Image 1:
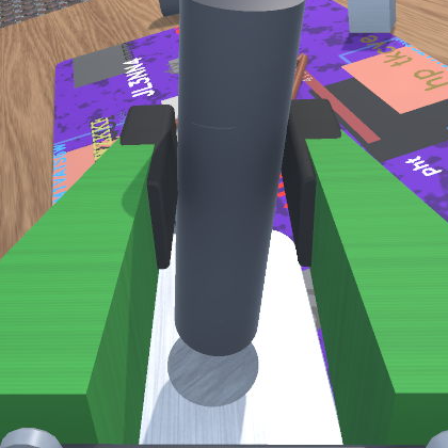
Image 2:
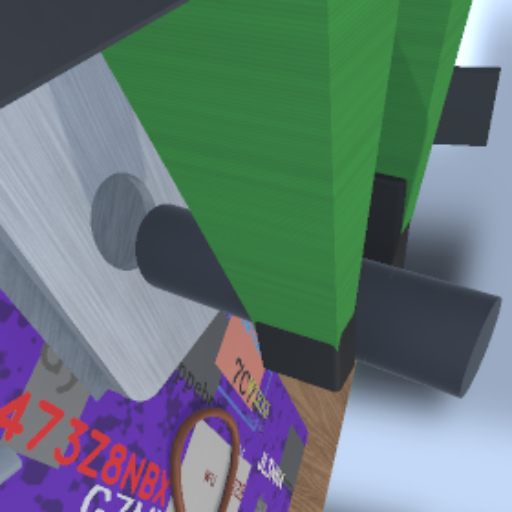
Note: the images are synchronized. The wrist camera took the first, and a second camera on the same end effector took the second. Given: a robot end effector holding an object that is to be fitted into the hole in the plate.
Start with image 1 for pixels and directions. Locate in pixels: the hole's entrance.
(212, 362)

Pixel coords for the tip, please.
(216, 318)

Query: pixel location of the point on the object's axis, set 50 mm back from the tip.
(228, 164)

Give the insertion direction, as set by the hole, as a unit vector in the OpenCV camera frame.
[0.06, 0.85, 0.52]

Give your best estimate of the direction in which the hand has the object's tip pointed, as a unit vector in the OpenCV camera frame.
[-0.03, 0.85, 0.53]

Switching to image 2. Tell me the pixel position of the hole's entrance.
(127, 223)

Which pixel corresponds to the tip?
(167, 248)

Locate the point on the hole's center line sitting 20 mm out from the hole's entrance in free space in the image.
(187, 237)

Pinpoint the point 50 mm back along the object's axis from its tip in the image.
(326, 299)

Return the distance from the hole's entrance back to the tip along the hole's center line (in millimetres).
13 mm

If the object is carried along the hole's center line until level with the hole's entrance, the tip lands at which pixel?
(129, 239)

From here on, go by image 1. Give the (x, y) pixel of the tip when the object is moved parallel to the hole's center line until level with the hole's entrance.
(218, 349)

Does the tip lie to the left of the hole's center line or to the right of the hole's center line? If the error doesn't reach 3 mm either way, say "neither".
neither

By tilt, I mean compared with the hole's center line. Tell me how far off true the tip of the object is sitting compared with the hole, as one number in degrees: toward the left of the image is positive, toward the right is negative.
5.4°

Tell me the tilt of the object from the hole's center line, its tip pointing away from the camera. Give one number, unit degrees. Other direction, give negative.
0.6

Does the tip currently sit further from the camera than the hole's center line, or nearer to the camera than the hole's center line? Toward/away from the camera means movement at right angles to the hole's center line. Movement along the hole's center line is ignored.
further

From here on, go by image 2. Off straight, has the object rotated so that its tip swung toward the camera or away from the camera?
Away from the camera

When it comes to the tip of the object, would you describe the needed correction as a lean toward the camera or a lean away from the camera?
Toward

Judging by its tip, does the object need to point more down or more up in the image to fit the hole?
down

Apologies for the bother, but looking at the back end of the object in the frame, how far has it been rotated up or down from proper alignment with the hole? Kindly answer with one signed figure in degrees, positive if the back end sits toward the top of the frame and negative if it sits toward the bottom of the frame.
-3.3°

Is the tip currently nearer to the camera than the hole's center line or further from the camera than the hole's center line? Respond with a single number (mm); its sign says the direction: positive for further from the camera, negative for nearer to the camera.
1

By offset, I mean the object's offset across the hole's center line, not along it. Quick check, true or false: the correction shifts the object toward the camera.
True
